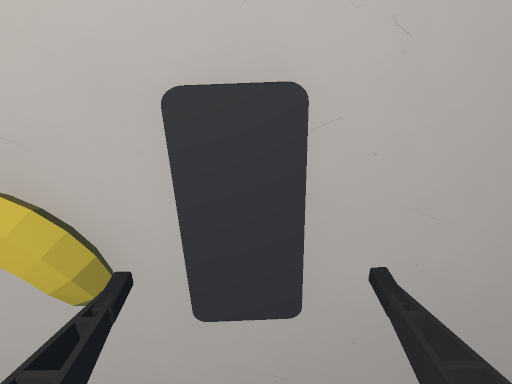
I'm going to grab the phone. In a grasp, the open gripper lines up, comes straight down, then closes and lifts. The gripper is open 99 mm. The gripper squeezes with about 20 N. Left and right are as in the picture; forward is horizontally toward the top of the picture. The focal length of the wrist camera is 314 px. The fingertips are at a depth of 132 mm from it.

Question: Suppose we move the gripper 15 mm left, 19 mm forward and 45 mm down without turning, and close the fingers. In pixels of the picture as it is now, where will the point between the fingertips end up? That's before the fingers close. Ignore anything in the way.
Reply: (221, 191)

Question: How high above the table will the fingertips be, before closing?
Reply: 4 mm

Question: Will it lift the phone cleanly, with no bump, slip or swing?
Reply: Yes

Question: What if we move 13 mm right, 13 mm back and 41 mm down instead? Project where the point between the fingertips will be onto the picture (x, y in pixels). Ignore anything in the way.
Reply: (274, 246)

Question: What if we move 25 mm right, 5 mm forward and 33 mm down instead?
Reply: (300, 226)

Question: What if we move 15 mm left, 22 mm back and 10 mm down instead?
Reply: (219, 299)

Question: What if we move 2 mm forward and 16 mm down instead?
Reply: (251, 250)

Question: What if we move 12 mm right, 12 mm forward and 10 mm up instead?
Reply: (283, 268)

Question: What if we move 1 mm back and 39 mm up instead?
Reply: (252, 359)
